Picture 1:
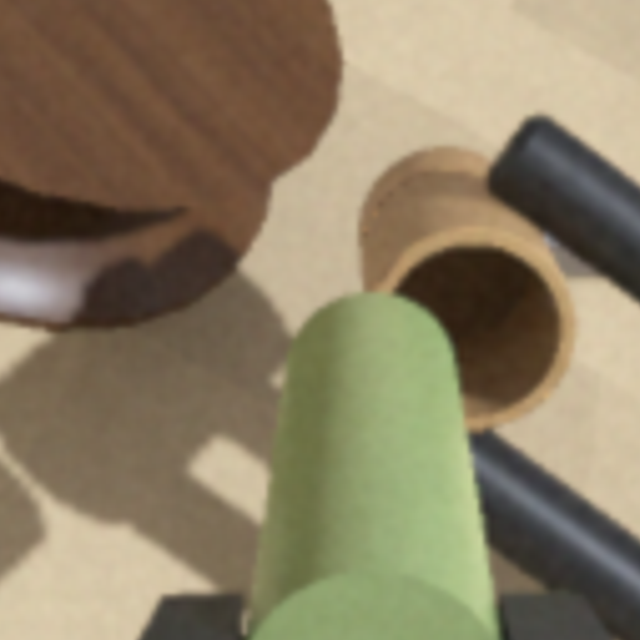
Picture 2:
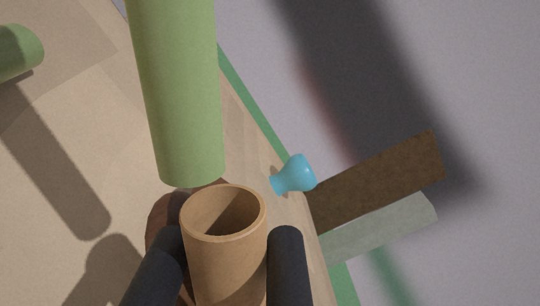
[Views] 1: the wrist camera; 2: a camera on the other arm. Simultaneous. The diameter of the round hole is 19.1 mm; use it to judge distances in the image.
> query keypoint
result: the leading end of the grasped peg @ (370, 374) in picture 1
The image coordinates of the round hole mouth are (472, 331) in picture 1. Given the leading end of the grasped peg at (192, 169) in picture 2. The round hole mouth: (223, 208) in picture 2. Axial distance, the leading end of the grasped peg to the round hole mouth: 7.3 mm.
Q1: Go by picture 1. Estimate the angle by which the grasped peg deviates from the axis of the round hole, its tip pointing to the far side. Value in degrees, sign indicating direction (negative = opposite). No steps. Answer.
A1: +2
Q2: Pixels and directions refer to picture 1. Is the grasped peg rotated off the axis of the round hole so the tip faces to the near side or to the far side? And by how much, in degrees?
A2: 2° to the far side
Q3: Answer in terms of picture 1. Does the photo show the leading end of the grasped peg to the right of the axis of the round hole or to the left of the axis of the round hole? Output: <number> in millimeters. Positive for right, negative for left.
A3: -11
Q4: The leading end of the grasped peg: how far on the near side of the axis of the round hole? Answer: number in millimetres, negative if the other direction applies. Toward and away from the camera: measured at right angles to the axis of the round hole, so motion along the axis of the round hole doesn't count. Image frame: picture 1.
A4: -1
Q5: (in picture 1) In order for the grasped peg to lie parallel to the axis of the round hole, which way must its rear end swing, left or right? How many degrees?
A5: 1° right
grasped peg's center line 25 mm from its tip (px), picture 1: (370, 447)
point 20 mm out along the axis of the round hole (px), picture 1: (487, 386)
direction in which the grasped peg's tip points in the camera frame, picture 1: [0.02, -0.30, 0.95]
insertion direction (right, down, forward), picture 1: [0.00, -0.33, 0.94]
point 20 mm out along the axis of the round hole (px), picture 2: (216, 139)
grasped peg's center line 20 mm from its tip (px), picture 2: (183, 96)
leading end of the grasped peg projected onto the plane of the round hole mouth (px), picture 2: (196, 190)
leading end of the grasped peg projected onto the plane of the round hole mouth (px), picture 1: (368, 355)
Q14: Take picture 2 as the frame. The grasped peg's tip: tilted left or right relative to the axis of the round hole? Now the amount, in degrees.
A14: 1° left
